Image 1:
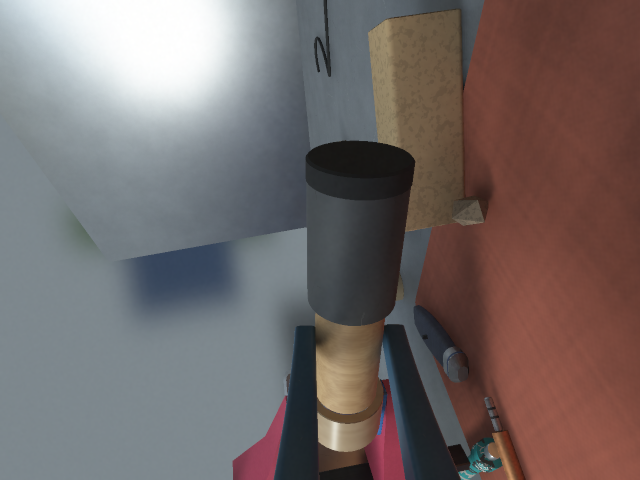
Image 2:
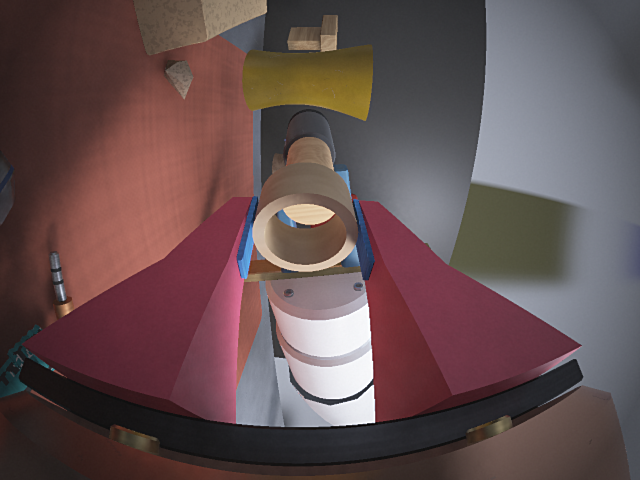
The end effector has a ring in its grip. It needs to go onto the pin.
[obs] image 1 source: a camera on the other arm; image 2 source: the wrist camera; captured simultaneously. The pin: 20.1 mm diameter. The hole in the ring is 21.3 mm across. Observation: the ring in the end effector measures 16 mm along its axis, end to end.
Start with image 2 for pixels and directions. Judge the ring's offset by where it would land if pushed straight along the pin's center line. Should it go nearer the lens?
No
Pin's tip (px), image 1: (345, 387)
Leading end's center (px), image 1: (345, 388)
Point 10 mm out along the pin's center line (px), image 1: (344, 406)
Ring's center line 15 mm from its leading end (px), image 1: (343, 415)
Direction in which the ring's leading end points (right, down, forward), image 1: [0.01, -0.86, -0.51]
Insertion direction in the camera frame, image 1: [0.01, -0.86, -0.51]
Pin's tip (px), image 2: (310, 202)
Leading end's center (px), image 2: (305, 202)
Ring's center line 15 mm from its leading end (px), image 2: (305, 236)
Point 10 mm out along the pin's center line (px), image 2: (310, 220)
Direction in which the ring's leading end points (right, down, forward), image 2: [-0.04, -0.69, 0.72]
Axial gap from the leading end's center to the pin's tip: 9 mm
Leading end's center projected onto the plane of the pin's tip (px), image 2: (305, 185)
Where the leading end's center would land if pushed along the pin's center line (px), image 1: (346, 370)
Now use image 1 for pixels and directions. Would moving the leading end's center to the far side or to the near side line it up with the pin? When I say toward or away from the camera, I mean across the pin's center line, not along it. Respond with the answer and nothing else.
Near side
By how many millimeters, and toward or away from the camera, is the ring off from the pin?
7 mm away from the camera.
